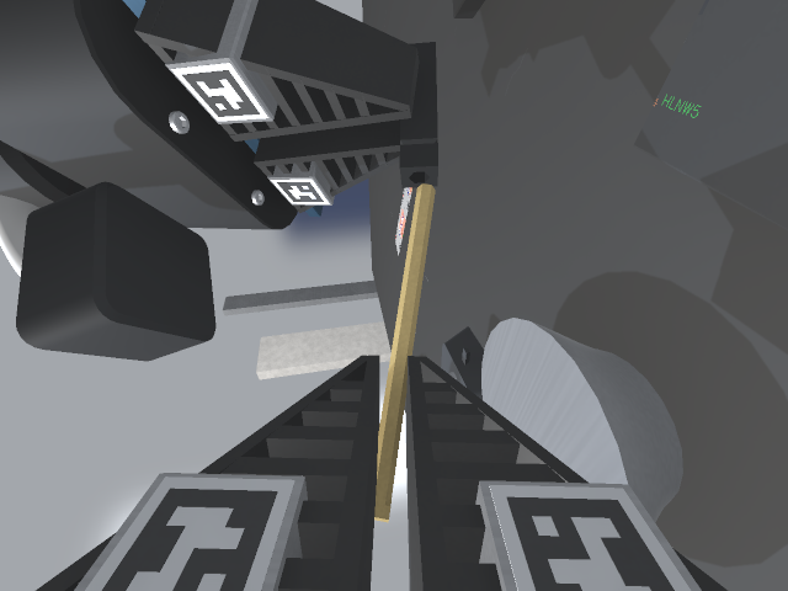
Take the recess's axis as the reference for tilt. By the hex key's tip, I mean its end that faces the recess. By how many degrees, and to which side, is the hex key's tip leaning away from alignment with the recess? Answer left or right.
8 degrees, right
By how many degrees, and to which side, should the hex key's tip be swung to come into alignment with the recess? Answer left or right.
8 degrees, left
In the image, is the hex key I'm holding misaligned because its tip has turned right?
Yes
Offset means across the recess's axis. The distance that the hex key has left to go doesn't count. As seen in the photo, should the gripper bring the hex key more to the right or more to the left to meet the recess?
It should bring it more to the left.
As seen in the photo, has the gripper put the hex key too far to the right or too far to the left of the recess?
It has put it too far to the right.
